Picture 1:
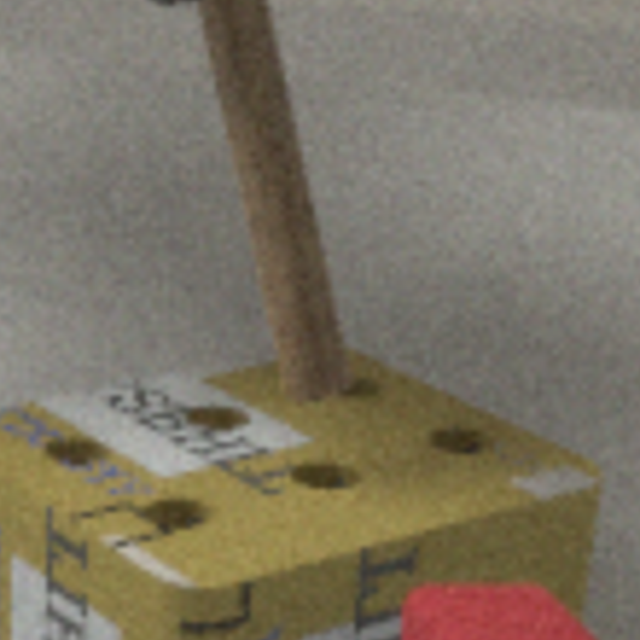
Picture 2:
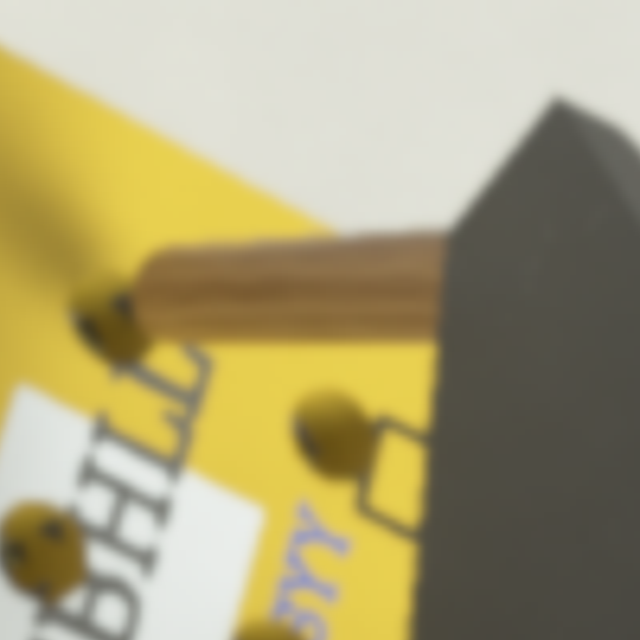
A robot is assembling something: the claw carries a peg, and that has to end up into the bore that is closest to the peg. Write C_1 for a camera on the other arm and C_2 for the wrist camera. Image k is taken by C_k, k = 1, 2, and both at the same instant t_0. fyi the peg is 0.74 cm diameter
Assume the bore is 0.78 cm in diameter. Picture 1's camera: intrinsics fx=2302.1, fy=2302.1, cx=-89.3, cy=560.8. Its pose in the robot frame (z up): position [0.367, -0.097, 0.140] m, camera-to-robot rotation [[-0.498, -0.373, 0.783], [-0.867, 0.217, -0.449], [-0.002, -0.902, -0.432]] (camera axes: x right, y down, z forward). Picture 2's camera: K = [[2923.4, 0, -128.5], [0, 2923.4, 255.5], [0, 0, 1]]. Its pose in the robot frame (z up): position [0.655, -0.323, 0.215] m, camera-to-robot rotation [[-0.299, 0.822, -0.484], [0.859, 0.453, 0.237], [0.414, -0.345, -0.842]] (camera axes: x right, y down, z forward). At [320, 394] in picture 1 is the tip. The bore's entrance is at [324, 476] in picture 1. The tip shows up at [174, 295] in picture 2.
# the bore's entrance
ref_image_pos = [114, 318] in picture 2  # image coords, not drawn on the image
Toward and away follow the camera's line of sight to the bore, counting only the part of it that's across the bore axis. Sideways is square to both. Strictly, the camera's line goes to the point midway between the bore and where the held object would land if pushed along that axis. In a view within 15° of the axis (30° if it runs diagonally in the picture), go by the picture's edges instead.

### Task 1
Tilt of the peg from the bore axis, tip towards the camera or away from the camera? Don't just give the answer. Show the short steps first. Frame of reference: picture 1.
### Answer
If it were straight, the peg would be seen about 69° from end-on
It's seen about 78° from end-on
Its back end leans 78 - 69 = 9° away from the camera, so its tip points towards the camera
Answer: towards
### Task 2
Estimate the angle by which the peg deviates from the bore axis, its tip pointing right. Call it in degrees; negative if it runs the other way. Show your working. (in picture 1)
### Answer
Tip at [320, 394]
30 mm back along its center line: [260, 126]
If it were straight, that would be at [341, 125]
The difference has a component of 82.5 px left
At about 9.58 px/mm, that's 82.5 / 9.58 = 8.6 mm
Its back end leans asin(8.6 / 30) = 17° that way, so its tip points right
Answer: 17
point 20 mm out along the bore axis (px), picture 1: [338, 305]
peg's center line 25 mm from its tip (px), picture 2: [372, 288]
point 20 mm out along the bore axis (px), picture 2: [255, 222]
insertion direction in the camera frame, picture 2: [-0.41, 0.34, 0.84]
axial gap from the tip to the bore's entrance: 9.3 mm
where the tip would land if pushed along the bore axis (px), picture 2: [111, 336]
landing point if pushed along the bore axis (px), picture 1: [314, 471]
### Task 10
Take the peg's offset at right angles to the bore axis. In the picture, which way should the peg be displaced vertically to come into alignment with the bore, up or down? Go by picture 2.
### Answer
Up
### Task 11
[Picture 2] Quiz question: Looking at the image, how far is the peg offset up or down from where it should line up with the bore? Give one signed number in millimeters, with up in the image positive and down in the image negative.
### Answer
-1.0 mm
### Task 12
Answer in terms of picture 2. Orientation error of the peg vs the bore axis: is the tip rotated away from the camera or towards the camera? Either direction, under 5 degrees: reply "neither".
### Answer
away
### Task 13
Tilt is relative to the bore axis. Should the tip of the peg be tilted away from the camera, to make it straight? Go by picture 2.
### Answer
No
